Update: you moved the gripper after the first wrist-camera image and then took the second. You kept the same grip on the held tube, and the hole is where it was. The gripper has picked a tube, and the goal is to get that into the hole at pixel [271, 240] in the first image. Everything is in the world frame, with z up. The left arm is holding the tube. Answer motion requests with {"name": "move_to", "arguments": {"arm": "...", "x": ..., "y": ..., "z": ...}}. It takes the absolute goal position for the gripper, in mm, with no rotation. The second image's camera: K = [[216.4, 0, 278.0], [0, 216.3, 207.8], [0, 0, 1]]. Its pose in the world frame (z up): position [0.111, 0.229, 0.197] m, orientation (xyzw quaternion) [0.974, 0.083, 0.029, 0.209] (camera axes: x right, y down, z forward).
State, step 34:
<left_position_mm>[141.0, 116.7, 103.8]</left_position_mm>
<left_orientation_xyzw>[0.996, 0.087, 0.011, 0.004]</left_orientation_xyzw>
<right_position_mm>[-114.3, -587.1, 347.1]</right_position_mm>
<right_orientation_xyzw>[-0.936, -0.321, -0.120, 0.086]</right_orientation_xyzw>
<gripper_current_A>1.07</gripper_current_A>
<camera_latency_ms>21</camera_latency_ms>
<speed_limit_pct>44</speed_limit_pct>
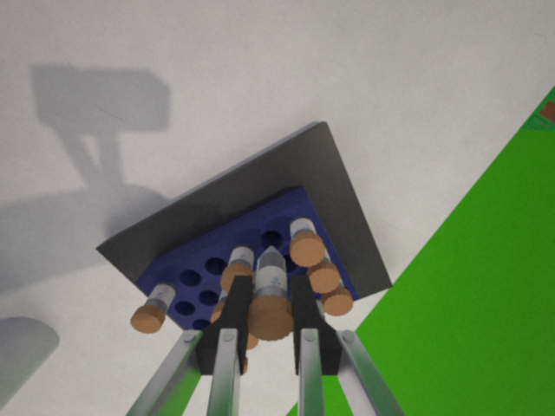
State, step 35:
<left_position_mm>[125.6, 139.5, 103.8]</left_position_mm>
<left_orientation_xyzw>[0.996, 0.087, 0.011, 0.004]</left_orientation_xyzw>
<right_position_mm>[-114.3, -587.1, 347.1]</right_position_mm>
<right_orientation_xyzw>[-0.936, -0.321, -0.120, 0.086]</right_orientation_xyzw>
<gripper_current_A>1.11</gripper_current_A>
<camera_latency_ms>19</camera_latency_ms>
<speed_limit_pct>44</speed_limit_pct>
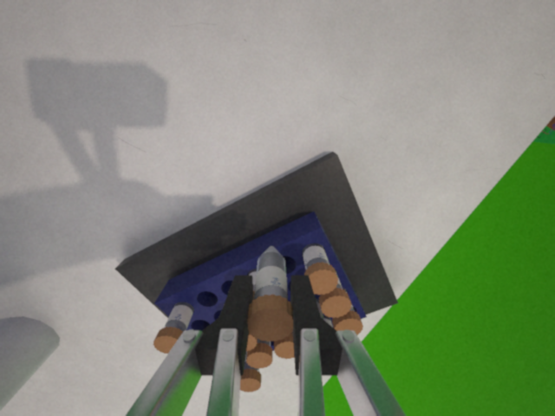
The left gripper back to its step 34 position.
{"name": "move_to", "arguments": {"arm": "left", "x": 141.0, "y": 116.7, "z": 103.8}}

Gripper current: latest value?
1.11 A
